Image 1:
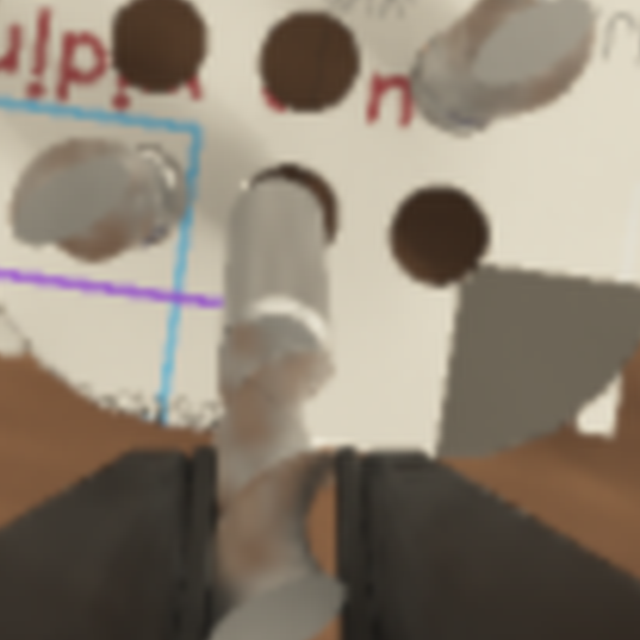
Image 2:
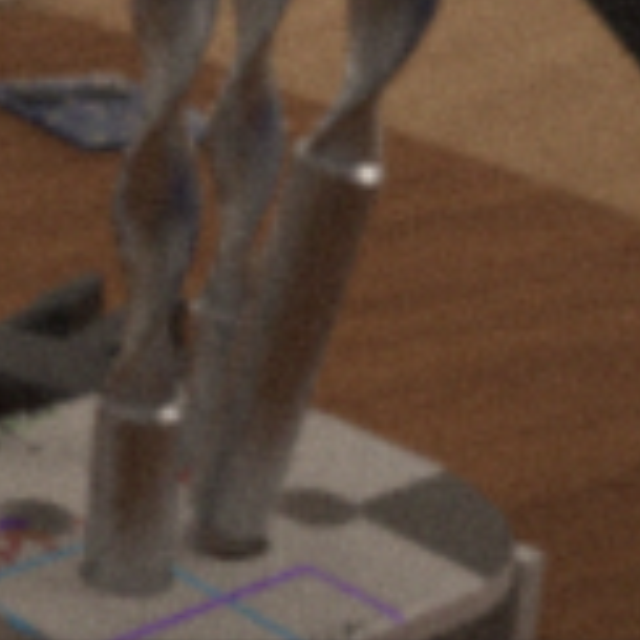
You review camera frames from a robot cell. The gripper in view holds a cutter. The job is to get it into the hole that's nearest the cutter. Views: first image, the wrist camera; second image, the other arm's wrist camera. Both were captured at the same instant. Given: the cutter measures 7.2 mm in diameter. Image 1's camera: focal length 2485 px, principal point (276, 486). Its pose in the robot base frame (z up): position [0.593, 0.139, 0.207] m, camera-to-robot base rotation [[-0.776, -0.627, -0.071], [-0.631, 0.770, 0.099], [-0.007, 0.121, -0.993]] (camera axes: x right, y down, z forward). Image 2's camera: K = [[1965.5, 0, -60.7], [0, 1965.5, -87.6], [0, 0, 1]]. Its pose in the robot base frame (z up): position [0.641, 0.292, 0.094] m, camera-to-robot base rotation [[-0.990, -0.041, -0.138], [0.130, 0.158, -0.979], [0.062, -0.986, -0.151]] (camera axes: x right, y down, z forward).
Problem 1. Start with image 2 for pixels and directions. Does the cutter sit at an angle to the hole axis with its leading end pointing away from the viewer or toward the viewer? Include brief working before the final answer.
If it were straight, the cutter would be seen about 65° from end-on
It's seen about 59° from end-on
Its back end leans 65 - 59 = 6° toward the viewer, so its leading end points away from the viewer
=> away
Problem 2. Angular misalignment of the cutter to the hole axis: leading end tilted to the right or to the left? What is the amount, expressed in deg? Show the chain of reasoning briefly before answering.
Leading end at (226, 516)
30 mm back along its center line: (327, 197)
If it were straight, that would be at (257, 168)
The difference has a component of 72.0 px to the right
At about 12.73 px/mm, that's 72.0 / 12.73 = 5.7 mm
Its back end leans asin(5.7 / 30) = 11° that way, so its leading end points to the left
=> 11° left
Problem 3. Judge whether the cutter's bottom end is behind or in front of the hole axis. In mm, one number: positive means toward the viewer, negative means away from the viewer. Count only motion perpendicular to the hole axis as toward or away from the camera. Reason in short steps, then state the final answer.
Leading end at (226, 516), hole at (223, 539)
Gap along the axis ≈ 2.5 mm
Pushed straight in, it lands at (223, 545)
Its miss has a component of 6.1 px toward the viewer
Scale that way ≈ 5.39 px/mm
Offset = 6.1 / 5.39 = 1.1 mm
=> 1.1
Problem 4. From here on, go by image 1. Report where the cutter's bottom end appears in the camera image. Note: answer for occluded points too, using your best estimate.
(276, 224)
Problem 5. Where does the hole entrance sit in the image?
(288, 215)
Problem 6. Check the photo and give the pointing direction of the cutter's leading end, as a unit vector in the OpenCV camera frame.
[0.00, -0.34, 0.94]
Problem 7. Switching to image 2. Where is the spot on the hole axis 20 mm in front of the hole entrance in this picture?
(244, 311)
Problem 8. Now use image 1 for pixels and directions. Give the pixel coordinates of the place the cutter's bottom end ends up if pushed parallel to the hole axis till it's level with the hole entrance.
(276, 224)
